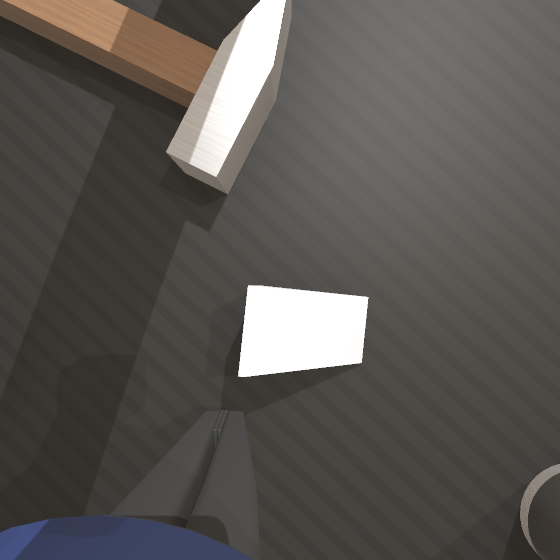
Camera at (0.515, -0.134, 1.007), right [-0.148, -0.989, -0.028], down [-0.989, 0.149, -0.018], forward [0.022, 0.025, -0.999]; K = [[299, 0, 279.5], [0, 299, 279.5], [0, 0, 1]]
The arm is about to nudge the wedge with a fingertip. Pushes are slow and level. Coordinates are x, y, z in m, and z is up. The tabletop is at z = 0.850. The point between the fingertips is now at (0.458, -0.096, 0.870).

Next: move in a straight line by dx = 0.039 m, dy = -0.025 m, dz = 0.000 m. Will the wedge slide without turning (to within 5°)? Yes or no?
No
